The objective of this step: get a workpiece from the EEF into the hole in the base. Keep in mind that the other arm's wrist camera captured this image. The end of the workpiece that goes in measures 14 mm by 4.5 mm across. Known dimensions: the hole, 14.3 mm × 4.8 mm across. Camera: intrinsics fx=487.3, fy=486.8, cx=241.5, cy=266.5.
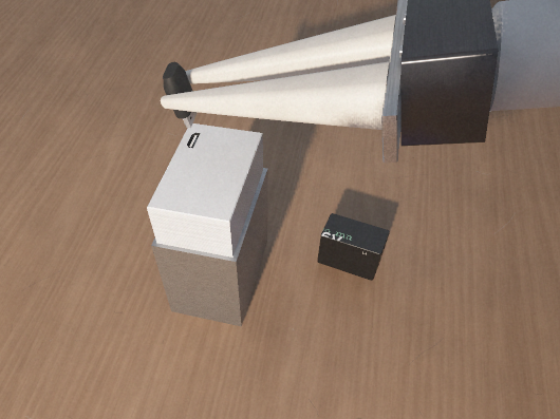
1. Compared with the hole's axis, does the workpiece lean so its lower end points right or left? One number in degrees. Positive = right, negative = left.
11.6
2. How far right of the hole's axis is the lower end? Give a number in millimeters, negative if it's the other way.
1
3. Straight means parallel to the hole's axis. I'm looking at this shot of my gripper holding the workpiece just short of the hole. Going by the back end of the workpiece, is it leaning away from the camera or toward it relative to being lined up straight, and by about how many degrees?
Toward the camera, 2.9°
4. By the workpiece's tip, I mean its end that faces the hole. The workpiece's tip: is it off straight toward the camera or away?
Away, by 2.9°.
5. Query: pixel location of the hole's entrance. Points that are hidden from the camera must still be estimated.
(193, 140)
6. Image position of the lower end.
(191, 119)
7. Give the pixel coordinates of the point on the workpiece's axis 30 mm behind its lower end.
(173, 77)
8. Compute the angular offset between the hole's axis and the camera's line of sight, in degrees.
51.1°
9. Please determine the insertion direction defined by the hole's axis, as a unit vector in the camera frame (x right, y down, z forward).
[0.04, 0.59, 0.81]
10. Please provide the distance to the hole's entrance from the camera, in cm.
31.3 cm
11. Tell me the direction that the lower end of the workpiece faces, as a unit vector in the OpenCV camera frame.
[0.23, 0.50, 0.83]
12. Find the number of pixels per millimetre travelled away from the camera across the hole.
1.1
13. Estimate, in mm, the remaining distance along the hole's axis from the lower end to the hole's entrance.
16 mm
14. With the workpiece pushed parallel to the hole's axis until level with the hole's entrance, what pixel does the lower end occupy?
(194, 140)
